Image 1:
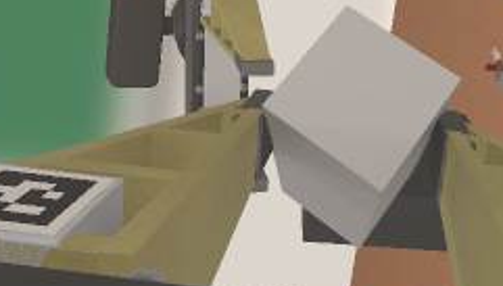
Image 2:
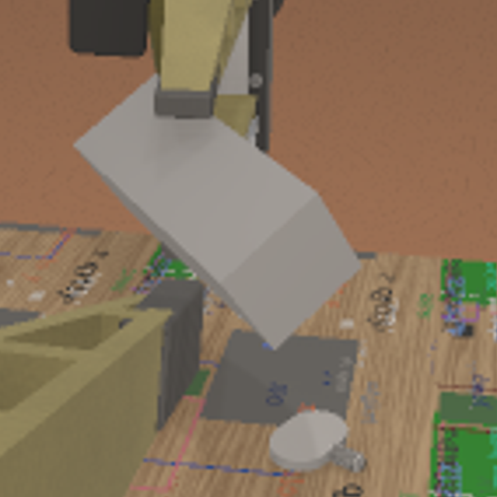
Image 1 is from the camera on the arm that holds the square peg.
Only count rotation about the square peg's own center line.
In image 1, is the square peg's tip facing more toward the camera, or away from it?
Away
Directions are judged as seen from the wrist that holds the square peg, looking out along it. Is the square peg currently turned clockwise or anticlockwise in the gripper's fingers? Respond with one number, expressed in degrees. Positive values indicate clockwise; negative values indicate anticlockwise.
30
